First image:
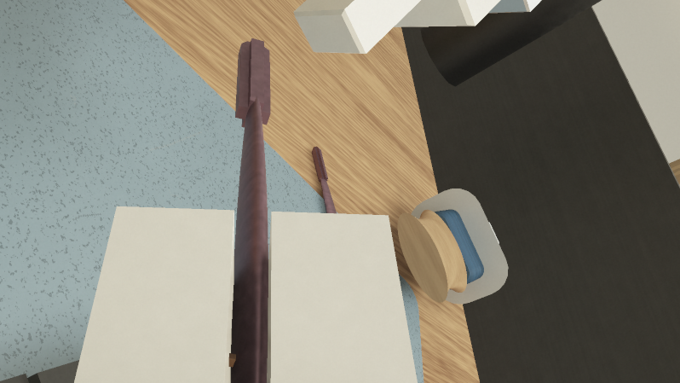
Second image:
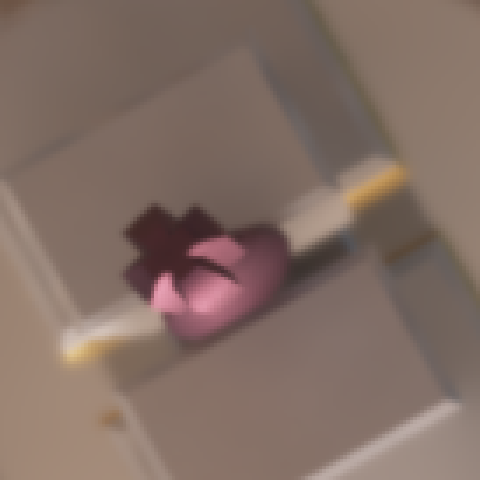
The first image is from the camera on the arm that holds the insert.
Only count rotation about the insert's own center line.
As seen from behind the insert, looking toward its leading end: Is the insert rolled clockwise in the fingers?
yes

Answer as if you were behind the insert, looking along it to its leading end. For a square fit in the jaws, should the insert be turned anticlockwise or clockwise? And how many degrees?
anticlockwise, 14.0°

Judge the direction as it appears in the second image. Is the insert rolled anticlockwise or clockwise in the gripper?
anticlockwise

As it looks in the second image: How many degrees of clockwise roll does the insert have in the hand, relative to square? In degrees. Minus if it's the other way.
-14.0
